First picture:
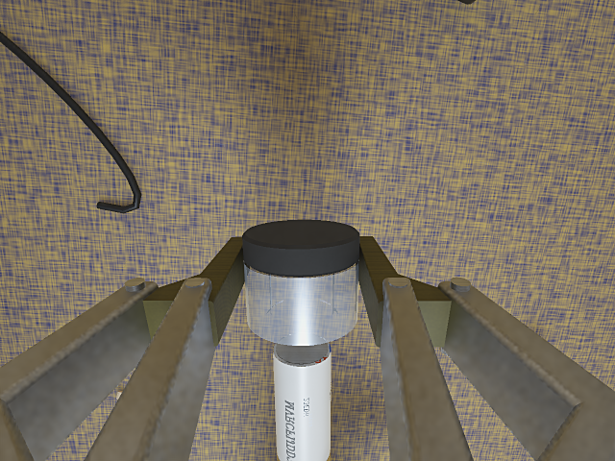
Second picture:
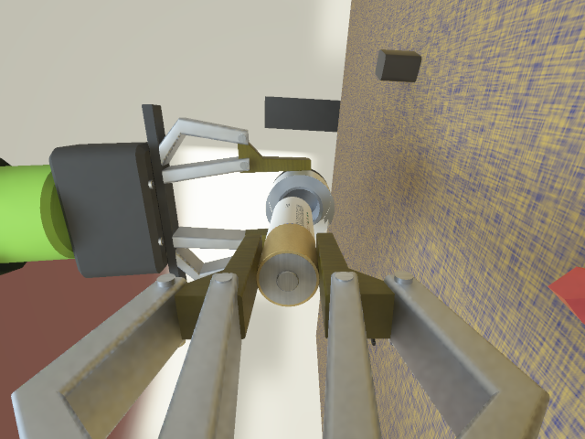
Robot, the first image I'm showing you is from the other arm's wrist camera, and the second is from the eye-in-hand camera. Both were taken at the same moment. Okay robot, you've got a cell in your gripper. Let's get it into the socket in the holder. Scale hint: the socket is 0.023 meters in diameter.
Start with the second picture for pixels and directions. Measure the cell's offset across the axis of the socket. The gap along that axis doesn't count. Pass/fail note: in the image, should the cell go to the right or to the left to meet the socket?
To the right

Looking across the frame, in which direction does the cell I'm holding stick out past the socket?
To the left.

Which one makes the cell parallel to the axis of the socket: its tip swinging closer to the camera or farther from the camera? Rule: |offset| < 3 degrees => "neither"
neither
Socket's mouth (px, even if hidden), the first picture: [302, 314]
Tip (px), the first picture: [302, 347]
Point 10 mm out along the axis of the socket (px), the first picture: [302, 339]
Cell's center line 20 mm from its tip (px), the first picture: [302, 395]
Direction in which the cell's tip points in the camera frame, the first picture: [-0.01, -0.97, -0.23]
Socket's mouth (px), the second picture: [299, 209]
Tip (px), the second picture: [292, 215]
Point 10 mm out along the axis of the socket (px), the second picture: [299, 214]
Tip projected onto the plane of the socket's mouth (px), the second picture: [292, 209]
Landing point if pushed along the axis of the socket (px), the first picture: [301, 320]

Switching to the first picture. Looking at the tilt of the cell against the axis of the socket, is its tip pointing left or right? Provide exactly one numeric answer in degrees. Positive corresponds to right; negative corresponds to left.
0
